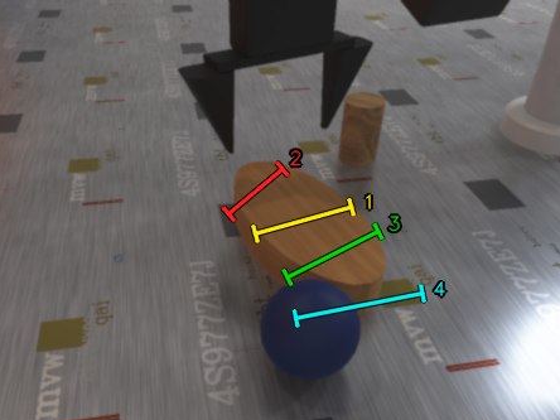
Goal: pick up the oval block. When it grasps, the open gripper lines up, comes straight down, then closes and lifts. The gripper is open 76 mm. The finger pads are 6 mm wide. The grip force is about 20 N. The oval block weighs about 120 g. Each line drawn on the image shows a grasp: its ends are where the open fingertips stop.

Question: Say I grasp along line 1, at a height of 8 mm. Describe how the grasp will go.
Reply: A finger hits the oval block on the way in.
